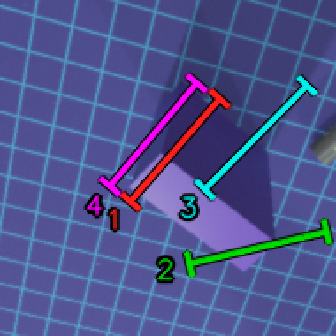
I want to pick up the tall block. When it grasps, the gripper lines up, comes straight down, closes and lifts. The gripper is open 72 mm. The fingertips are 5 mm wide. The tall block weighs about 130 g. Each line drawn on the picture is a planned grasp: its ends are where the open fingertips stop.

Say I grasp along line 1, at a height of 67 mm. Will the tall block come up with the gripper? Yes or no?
Yes
